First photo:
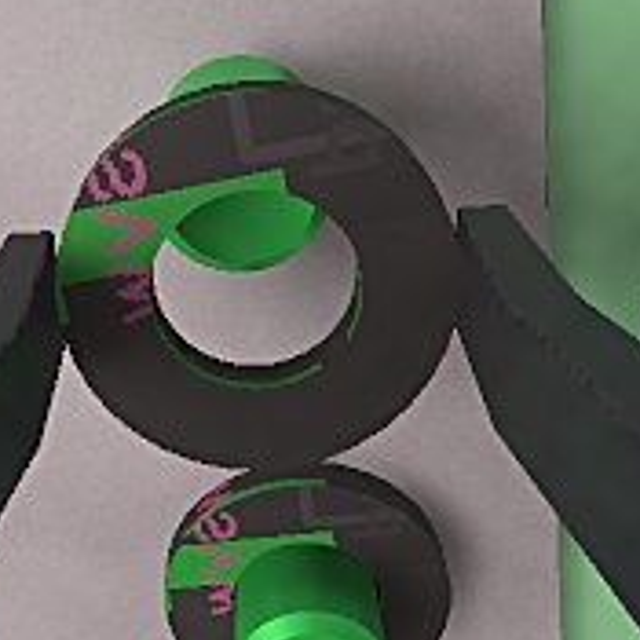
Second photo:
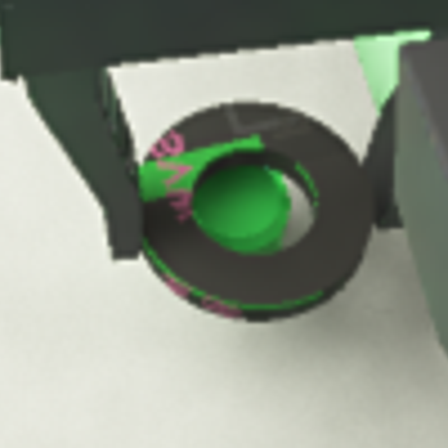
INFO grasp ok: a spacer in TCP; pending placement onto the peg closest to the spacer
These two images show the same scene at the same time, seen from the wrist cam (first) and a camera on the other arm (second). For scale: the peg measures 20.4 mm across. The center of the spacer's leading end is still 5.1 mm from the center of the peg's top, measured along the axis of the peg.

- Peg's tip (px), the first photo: (240, 195)
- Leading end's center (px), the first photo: (254, 272)
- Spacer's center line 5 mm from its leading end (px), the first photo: (255, 288)
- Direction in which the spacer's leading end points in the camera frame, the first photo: [0.08, -0.36, 0.93]
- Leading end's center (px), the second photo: (250, 217)
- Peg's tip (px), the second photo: (235, 196)
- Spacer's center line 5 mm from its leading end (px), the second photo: (253, 203)
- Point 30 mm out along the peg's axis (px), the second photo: (250, 116)
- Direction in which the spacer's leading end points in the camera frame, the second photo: [0.04, 0.54, 0.84]
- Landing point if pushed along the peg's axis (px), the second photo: (248, 229)
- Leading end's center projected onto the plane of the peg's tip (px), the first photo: (253, 252)
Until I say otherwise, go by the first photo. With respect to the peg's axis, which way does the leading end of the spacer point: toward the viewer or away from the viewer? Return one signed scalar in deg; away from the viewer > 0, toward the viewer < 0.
5
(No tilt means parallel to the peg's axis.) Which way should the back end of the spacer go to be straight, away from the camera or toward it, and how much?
Away from the camera, 5 degrees.
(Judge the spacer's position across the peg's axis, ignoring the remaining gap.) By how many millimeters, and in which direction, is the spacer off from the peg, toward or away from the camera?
6.9 mm away from the camera
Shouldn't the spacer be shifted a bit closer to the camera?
Yes
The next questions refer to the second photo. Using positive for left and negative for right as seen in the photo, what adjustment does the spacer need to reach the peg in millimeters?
+3.4 mm
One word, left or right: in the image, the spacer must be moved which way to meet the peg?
left
